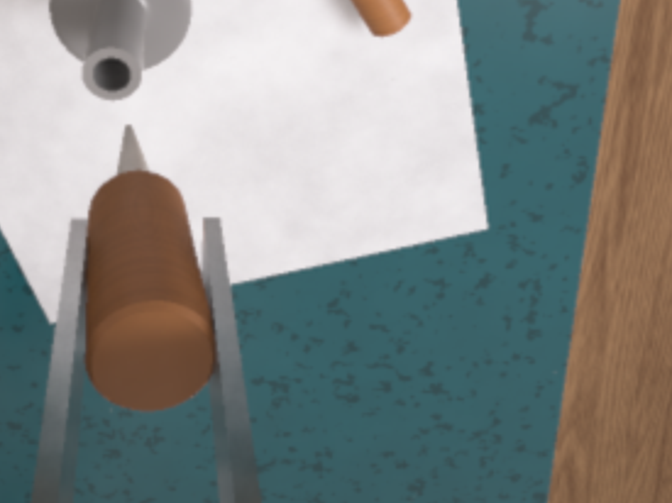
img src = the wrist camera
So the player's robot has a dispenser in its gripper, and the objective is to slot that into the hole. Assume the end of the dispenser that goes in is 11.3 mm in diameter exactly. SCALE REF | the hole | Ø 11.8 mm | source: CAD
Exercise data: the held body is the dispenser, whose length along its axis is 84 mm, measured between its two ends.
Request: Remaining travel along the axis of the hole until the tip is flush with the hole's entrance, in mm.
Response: 27.7 mm
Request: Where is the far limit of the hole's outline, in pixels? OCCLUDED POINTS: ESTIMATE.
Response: [110, 91]
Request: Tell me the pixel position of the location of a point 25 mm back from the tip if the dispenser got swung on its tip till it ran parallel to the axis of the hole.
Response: [123, 188]
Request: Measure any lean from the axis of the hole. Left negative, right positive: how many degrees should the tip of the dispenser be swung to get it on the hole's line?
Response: 4°
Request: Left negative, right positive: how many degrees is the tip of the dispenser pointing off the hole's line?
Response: -4°
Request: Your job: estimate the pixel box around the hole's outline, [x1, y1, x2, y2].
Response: [92, 57, 131, 91]
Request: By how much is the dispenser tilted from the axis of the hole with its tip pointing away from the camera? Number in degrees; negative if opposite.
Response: 10
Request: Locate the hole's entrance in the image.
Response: [111, 74]
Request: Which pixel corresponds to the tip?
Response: [128, 128]
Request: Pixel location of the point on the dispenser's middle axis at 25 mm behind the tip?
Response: [133, 173]
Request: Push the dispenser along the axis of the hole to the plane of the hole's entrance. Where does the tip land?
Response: [132, 76]
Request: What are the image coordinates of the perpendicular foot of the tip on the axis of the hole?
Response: [104, 126]
